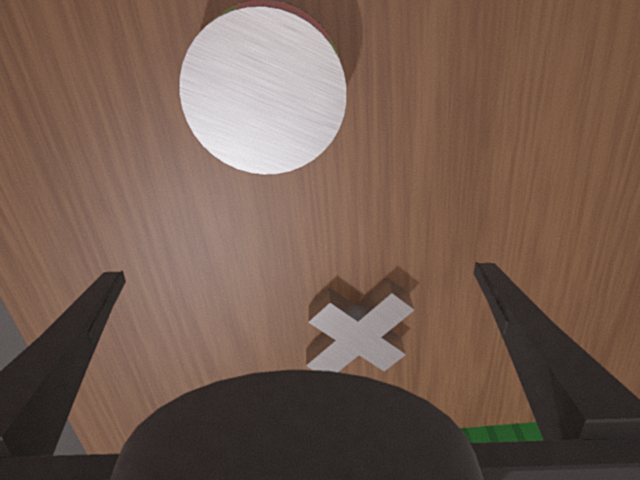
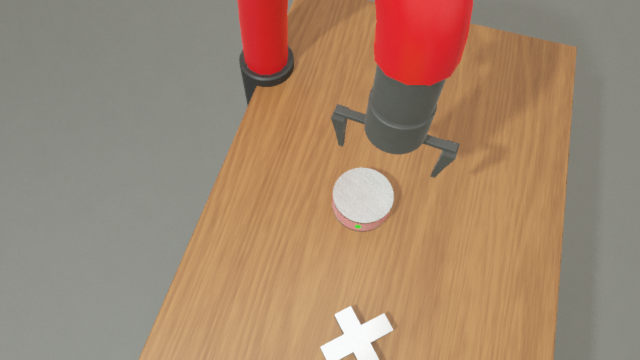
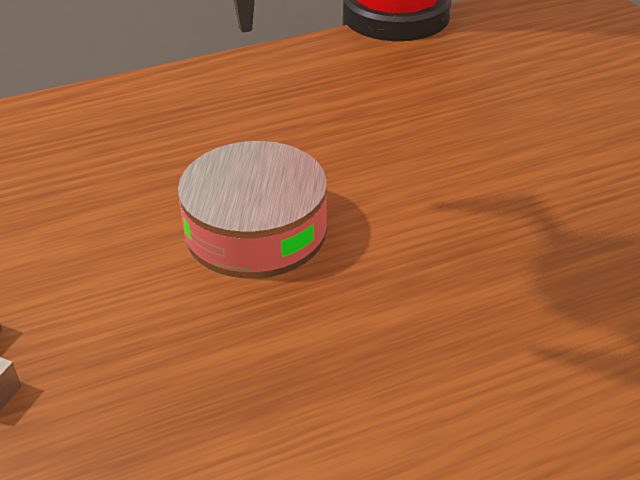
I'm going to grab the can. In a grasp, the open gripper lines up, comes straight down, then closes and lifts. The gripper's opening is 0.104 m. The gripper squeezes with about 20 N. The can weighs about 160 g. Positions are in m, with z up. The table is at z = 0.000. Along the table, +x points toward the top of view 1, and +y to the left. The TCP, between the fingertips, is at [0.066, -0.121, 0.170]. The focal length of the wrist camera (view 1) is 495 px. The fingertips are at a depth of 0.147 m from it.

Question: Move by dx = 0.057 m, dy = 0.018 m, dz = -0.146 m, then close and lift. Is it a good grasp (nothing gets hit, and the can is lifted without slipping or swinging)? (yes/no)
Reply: no

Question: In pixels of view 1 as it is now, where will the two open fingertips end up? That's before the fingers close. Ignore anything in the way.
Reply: [155, 3] and [369, 0]

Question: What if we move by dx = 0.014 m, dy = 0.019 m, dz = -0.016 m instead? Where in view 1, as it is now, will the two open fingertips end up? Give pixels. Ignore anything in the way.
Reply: [70, 210] and [407, 203]

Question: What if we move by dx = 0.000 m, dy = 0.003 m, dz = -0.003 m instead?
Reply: [116, 270] and [460, 262]
